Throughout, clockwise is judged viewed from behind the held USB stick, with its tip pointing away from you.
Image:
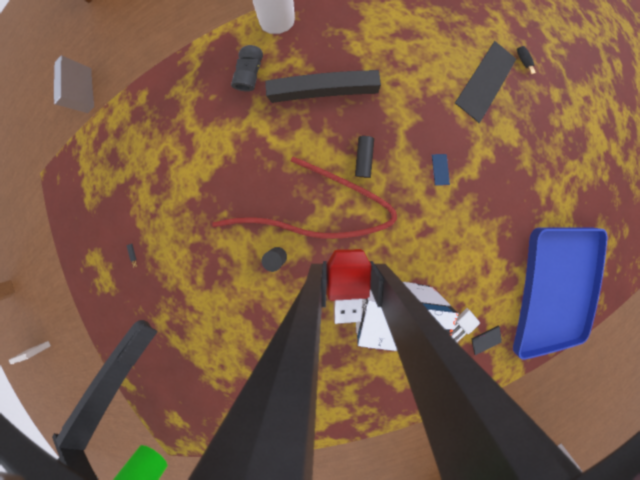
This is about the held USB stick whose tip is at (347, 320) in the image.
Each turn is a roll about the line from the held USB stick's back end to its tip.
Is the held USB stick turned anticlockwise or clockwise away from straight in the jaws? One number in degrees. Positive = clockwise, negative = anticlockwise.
-8.5
